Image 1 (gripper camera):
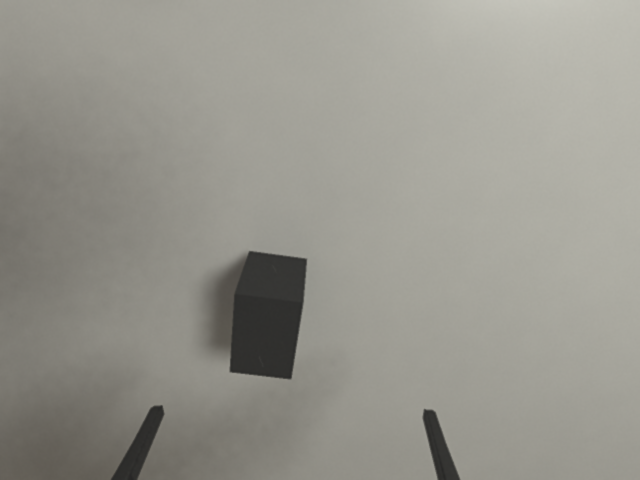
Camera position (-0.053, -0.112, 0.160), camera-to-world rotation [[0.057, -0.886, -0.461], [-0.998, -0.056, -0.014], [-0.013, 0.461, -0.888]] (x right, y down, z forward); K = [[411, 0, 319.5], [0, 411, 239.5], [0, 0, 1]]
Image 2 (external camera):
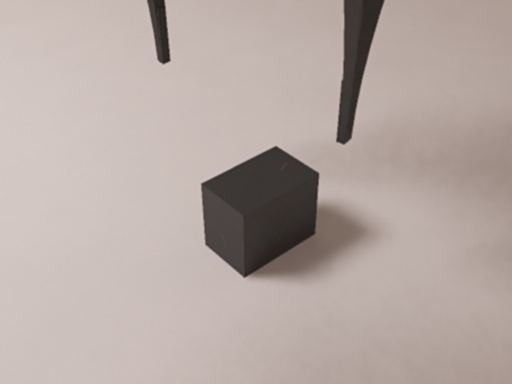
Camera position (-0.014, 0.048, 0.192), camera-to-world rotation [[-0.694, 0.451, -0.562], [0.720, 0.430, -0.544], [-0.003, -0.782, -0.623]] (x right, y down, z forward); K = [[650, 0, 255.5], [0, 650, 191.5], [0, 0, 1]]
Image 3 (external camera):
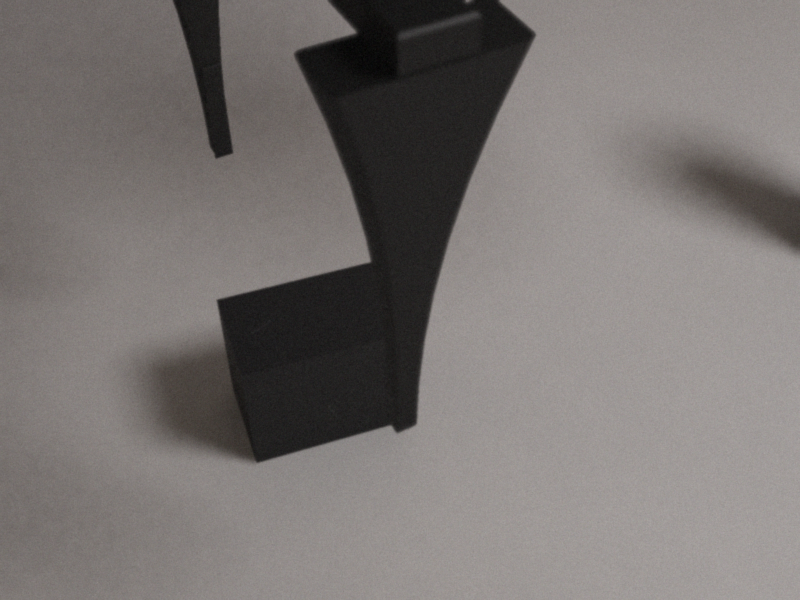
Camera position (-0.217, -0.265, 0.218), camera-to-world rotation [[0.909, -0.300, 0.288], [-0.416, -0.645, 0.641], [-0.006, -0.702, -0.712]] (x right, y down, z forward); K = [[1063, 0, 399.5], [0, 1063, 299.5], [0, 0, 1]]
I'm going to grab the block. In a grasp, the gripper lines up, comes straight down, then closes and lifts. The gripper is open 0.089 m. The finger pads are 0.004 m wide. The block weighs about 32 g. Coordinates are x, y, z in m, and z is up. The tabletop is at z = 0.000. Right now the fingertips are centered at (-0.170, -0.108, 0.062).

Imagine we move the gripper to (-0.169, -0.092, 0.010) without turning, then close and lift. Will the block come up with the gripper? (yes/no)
yes

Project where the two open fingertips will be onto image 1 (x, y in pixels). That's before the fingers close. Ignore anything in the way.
(169, 311) and (364, 313)

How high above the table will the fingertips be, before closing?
0.010 m
